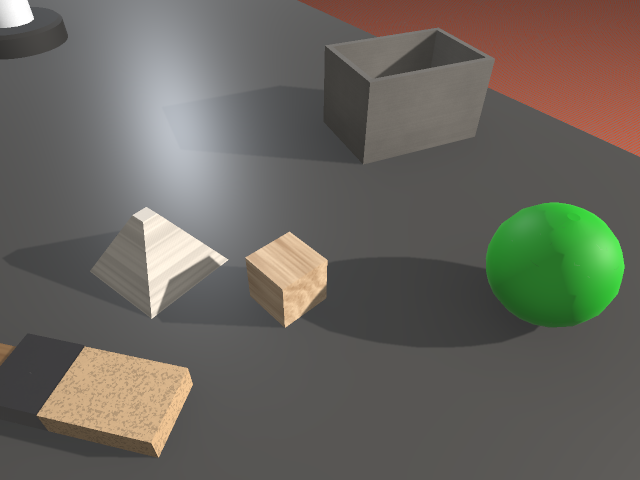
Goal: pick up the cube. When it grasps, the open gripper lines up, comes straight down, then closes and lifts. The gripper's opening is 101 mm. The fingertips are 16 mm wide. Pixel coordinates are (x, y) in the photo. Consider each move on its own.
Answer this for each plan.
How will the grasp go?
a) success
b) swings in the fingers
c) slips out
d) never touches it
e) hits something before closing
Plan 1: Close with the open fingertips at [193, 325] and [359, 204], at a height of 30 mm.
d
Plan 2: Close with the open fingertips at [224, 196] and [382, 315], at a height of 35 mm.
d
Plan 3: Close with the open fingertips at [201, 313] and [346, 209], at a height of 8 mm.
c
